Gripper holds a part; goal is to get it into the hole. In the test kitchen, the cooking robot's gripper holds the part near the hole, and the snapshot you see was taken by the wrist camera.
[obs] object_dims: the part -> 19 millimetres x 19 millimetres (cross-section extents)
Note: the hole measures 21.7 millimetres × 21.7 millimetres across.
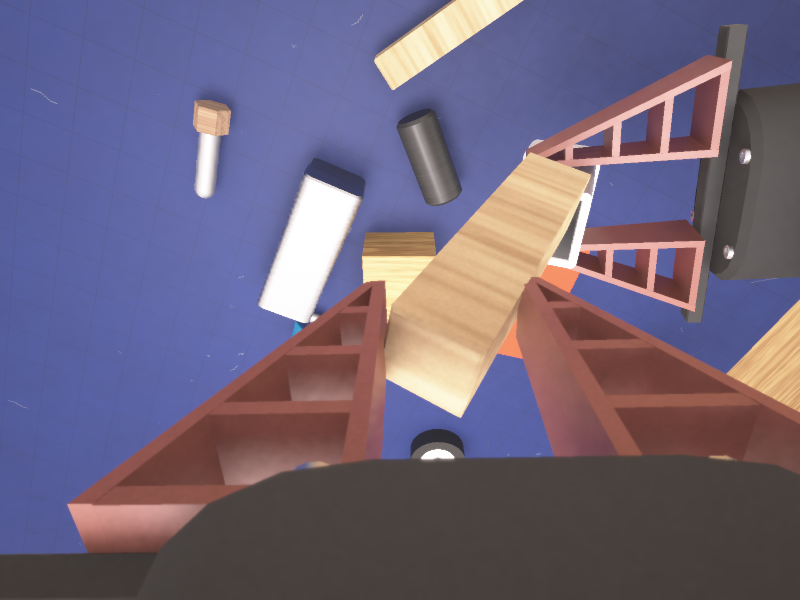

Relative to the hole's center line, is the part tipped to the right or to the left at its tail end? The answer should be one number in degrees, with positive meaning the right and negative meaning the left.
-7
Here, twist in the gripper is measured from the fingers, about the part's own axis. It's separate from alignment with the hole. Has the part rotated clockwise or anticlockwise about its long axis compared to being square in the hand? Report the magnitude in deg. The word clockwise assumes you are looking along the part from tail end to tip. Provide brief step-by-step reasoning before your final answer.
Across its tip, its midline runs from (523, 180) to (577, 200)
Square in the fingers, that would run from (522, 186) to (578, 195)
So it's rolled about 13° clockwise
So: 13 degrees clockwise
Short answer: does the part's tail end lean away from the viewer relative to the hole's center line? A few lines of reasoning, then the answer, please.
Tip at (549, 190)
50 mm back along its center line: (495, 267)
If it were straight, that would be at (527, 251)
The difference has a component of 25.8 px away from the viewer
At about 3.9 px/mm, that's 25.8 / 3.9 = 6.6 mm
Its tail end leans asin(6.6 / 50) = 8° that way, so its tip points toward the viewer
So: Yes
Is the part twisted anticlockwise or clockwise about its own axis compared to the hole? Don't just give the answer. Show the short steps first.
Across its tip, its midline runs from (523, 180) to (577, 200)
Matched to the hole, that would run from (522, 184) to (578, 196)
So it's rolled about 10° clockwise
So: Clockwise
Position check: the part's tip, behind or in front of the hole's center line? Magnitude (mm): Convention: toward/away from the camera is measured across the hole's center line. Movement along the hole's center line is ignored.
16.9 mm in front
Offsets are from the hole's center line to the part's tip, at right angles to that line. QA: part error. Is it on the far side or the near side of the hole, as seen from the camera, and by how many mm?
Near side, 16.9 mm
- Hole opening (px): (542, 226)
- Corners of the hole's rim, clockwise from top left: (516, 191), (581, 201), (568, 260), (506, 248)
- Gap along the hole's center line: 14.1 mm
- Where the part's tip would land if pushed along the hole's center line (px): (554, 178)
